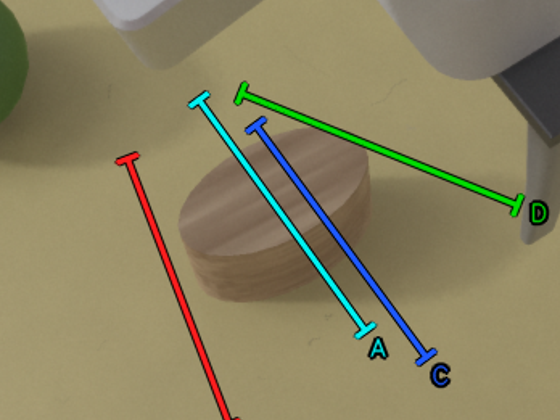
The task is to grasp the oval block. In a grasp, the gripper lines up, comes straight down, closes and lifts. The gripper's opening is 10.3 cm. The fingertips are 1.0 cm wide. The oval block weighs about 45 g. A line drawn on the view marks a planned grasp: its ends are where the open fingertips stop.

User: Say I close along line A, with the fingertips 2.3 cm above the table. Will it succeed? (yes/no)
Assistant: yes
